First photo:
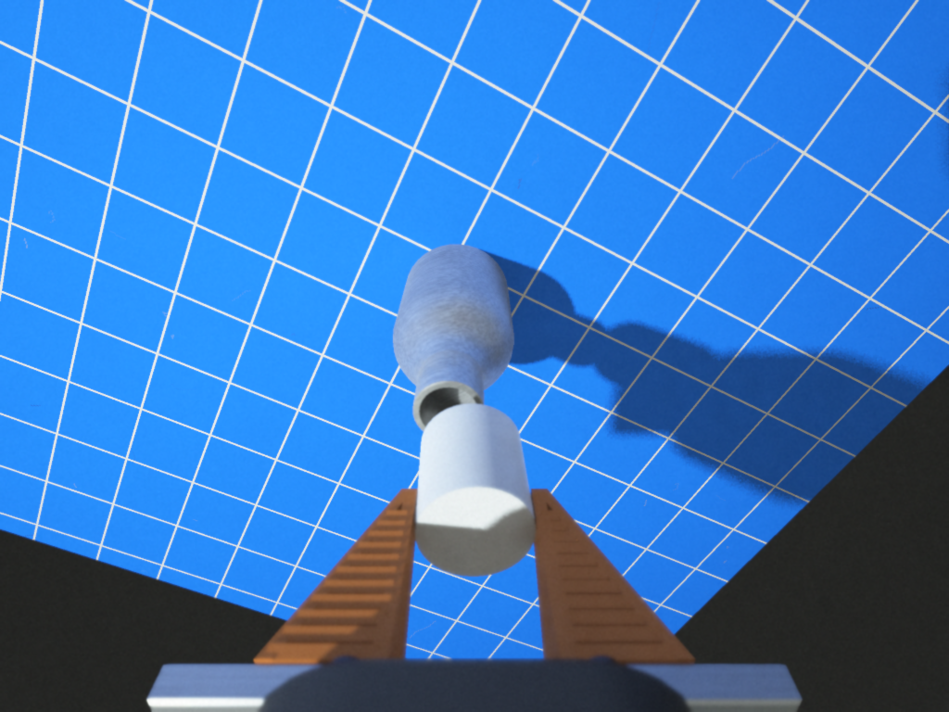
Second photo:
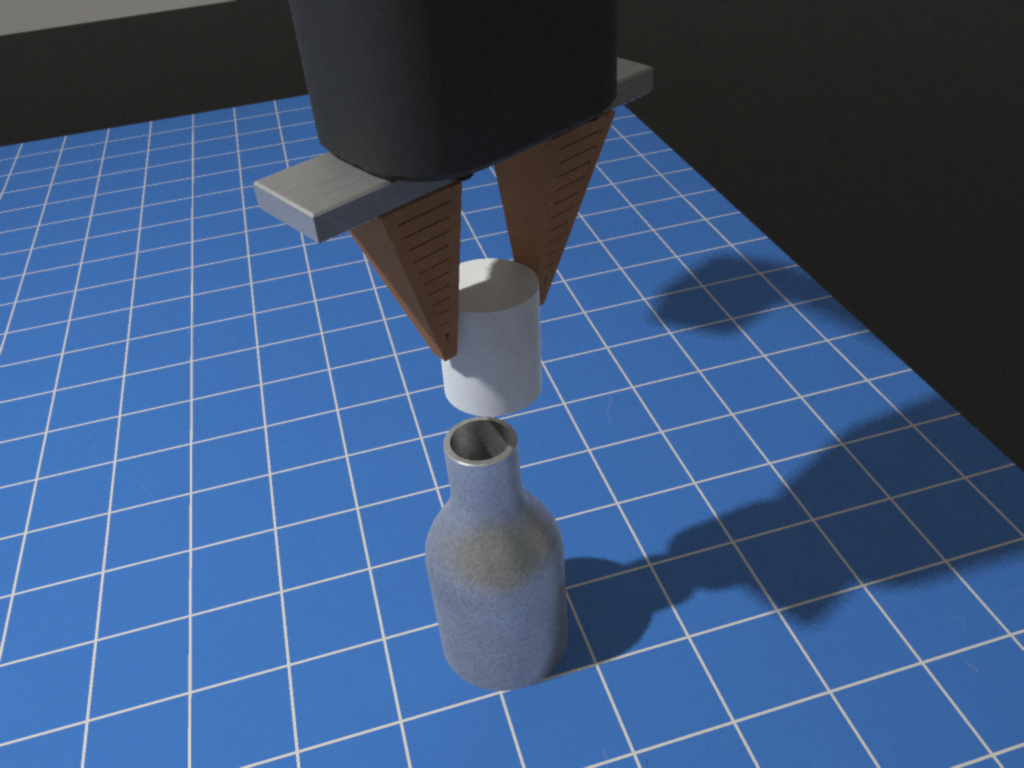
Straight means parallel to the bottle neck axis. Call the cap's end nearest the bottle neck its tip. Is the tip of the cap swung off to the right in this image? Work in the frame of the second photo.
No.

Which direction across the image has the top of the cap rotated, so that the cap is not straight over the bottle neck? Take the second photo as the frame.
Right

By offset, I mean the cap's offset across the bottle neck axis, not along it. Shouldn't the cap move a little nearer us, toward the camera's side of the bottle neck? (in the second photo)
Yes

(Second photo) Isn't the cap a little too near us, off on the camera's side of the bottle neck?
No

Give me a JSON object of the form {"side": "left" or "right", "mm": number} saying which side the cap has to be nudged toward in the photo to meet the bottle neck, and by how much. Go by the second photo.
{"side": "left", "mm": 5.0}
